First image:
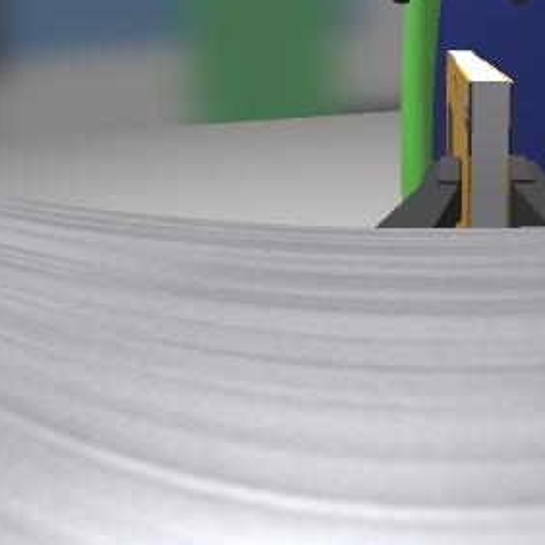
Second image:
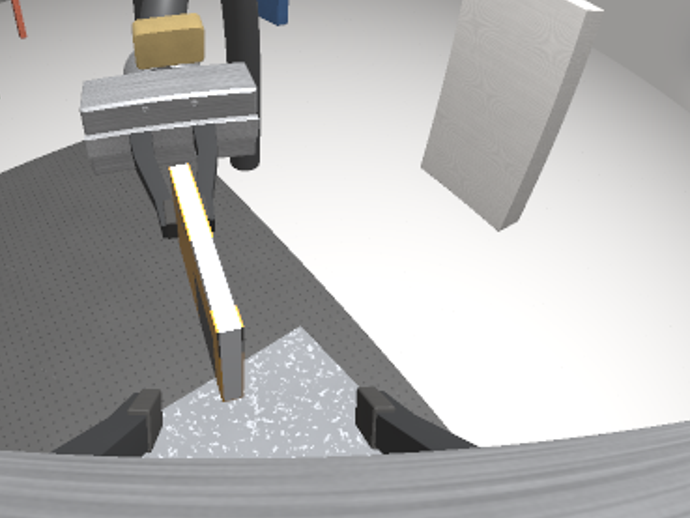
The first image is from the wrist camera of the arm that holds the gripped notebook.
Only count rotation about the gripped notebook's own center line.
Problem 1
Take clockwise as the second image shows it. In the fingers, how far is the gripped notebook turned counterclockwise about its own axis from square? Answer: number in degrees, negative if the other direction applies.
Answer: 1
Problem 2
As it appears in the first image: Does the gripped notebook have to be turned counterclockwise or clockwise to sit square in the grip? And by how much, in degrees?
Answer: counterclockwise, 1 deg
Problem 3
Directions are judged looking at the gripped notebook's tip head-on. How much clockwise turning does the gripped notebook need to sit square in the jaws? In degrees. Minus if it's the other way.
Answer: 1
